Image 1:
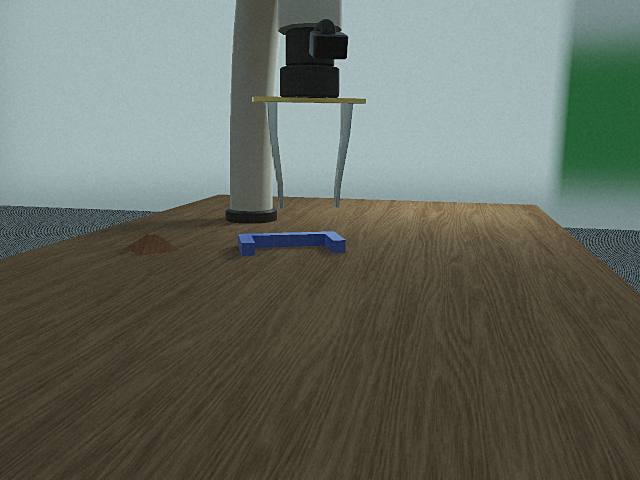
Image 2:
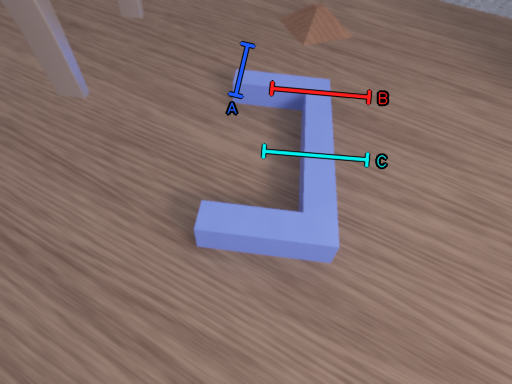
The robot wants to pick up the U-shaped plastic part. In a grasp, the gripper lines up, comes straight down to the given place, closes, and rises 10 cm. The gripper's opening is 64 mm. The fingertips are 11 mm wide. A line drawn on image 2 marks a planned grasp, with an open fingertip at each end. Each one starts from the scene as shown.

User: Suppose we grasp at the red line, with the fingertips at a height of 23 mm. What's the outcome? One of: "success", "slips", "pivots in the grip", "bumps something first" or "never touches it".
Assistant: never touches it

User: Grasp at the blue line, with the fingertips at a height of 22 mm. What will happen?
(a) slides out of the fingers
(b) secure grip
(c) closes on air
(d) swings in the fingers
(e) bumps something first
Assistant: c
